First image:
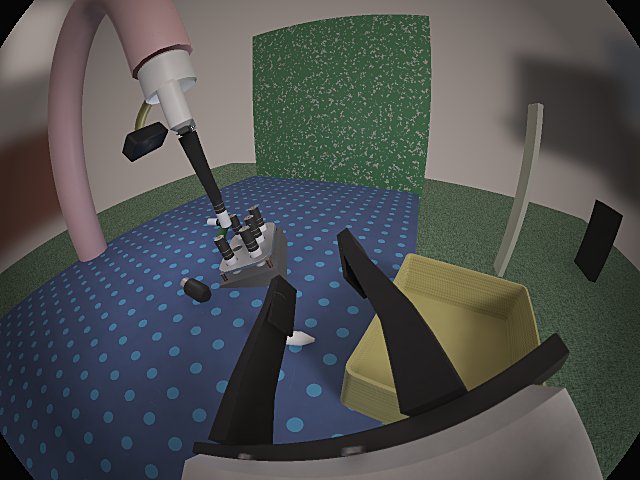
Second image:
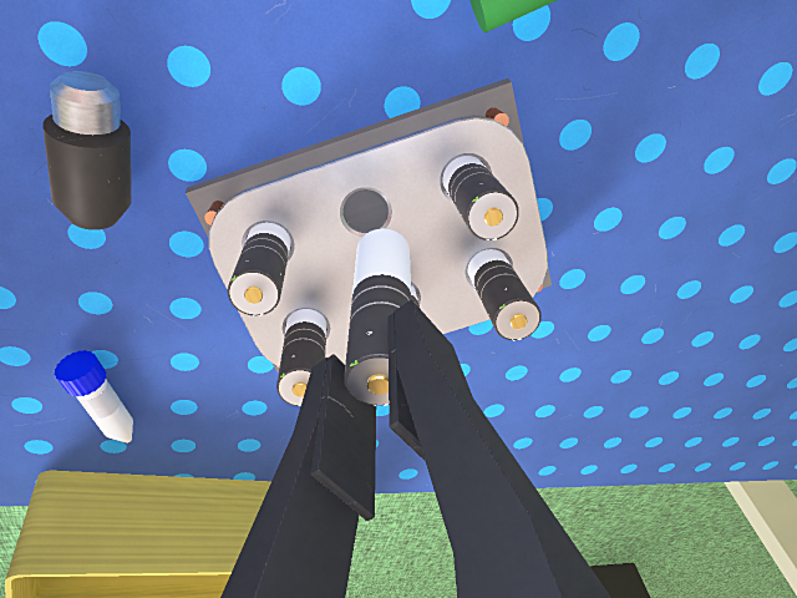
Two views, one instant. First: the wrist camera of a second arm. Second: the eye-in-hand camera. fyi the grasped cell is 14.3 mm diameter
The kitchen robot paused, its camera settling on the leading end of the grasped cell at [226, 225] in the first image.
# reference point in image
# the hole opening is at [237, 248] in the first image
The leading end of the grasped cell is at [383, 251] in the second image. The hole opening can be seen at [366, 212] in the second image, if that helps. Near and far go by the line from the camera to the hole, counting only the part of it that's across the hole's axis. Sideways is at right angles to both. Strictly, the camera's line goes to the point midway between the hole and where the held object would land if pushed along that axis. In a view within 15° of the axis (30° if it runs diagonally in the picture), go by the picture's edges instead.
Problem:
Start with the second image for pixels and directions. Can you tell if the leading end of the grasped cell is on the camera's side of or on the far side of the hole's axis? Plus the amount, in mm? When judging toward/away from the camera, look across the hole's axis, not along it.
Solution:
0 mm
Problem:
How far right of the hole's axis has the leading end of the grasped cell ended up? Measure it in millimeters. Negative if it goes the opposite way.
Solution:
3
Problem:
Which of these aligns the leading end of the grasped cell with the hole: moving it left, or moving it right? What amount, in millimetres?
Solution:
3 mm left
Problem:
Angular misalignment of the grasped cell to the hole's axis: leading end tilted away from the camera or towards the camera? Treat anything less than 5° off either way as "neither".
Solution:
towards
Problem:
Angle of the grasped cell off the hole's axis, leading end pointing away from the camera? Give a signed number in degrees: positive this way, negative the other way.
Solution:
-8
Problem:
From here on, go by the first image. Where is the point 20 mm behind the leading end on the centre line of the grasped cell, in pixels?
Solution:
[221, 212]
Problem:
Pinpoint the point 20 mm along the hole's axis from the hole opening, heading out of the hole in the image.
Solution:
[230, 235]
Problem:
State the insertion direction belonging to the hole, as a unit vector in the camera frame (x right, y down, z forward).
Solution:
[0.29, 0.83, 0.48]
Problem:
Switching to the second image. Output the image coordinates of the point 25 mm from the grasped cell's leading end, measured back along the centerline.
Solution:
[381, 306]
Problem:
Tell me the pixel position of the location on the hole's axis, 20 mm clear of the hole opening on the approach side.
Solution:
[369, 235]
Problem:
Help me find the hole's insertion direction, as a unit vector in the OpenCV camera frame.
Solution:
[-0.09, -0.46, 0.88]
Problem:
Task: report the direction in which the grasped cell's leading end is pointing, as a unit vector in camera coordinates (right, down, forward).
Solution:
[0.00, -0.59, 0.81]
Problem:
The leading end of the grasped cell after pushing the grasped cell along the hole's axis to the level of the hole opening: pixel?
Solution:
[375, 210]
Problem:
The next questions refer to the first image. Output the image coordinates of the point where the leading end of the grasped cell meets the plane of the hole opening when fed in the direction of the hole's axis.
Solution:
[237, 246]
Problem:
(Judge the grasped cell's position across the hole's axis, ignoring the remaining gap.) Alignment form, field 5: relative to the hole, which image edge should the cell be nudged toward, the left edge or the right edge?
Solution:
Left edge
